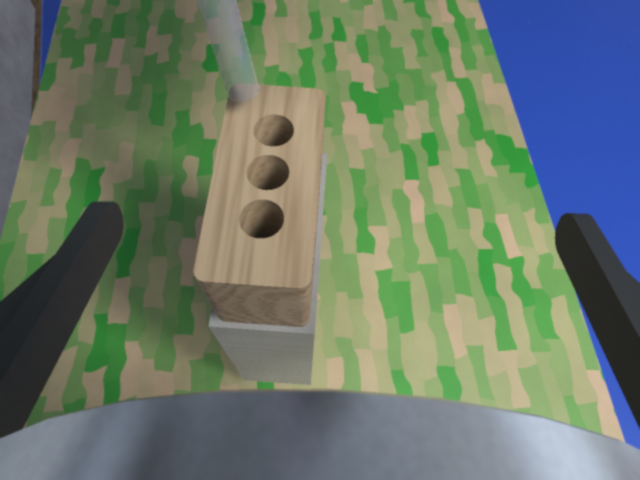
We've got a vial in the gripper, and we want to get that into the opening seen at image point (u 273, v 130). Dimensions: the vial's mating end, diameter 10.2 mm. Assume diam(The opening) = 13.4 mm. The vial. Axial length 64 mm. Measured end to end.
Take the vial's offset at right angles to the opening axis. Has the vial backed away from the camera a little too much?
Yes
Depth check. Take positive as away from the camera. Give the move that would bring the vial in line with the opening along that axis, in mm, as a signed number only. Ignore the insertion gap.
-10.0
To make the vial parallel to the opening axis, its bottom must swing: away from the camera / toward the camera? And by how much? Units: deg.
away, 16°
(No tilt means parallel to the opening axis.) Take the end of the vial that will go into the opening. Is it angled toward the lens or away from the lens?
Toward the lens
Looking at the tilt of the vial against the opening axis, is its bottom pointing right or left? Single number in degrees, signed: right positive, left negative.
7
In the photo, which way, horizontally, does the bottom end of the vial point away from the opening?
Right
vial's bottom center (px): x=244, y=94
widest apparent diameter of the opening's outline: 41 px
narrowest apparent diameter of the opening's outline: 32 px
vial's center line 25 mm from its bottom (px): x=221, y=16
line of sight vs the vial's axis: 60°
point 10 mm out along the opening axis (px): x=271, y=109
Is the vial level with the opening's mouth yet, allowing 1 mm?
no
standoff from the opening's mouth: 7.1 mm
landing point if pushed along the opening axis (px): x=246, y=109
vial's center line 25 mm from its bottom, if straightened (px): x=234, y=28
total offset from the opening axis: 12.8 mm
